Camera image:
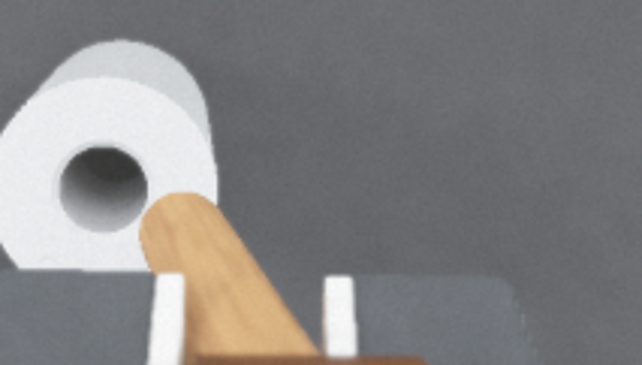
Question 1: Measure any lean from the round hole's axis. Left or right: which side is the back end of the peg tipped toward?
Right
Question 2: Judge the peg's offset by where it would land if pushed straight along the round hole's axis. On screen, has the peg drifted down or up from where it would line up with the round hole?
Down
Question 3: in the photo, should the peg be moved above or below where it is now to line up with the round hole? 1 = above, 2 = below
1
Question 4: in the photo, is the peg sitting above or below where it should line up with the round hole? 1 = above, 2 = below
2
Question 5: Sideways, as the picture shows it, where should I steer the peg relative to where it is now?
Further left
